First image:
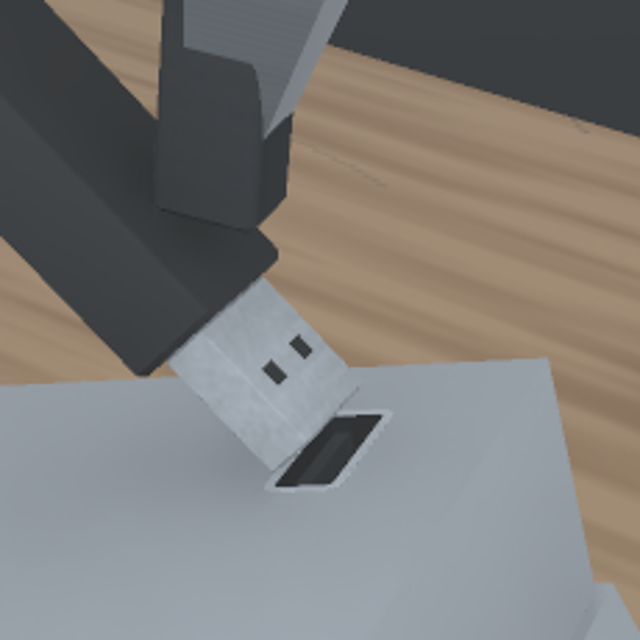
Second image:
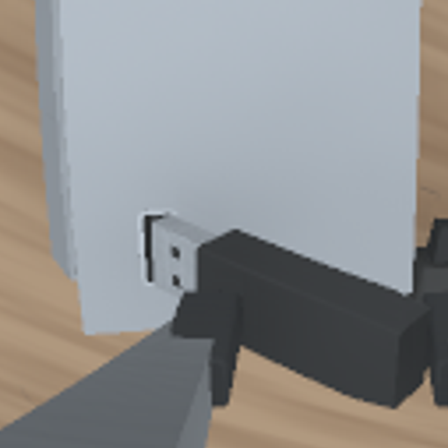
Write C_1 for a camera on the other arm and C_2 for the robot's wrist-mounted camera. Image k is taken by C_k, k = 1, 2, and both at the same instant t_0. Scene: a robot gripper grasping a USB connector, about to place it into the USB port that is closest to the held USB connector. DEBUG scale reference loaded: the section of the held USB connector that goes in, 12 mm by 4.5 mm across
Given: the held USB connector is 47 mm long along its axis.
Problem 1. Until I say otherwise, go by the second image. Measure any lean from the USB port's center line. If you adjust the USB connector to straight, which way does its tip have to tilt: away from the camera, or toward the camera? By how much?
Away from the camera, 12 degrees

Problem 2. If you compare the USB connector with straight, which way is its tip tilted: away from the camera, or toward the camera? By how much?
Toward the camera, 12 degrees

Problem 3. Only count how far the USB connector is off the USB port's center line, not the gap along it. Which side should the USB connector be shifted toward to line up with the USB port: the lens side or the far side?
the far side

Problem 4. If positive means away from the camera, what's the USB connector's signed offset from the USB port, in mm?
-0.9 mm

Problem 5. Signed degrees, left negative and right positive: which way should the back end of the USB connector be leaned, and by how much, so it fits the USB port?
-33°

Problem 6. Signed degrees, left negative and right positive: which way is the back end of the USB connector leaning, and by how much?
+33°
